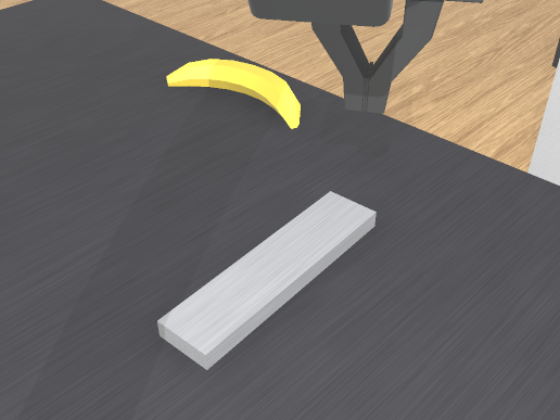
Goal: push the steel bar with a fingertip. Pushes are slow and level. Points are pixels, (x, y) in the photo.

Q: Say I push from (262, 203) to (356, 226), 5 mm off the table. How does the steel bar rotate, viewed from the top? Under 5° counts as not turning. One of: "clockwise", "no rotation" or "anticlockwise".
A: clockwise
